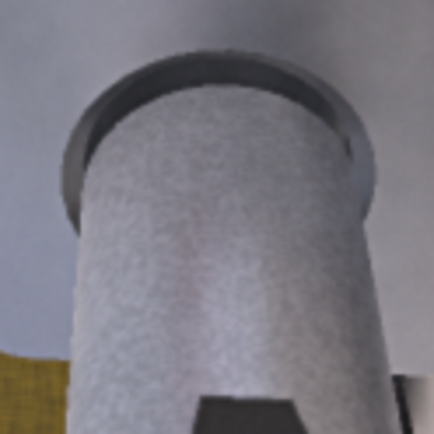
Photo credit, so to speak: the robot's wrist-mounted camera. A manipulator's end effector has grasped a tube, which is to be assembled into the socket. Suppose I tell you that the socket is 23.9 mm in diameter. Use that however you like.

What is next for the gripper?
It's lined up and straight, so push it straight in.
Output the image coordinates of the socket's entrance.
(218, 183)
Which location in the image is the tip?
(219, 200)
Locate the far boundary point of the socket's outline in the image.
(223, 287)
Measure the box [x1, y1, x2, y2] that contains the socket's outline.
[83, 69, 354, 287]
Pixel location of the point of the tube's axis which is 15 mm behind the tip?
(226, 317)
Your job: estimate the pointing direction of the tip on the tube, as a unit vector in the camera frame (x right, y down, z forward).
[0.00, -0.55, 0.84]
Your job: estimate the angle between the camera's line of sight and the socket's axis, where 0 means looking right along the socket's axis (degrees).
37
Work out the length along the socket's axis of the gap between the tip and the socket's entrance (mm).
2.3
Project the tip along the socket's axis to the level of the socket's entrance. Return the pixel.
(218, 184)
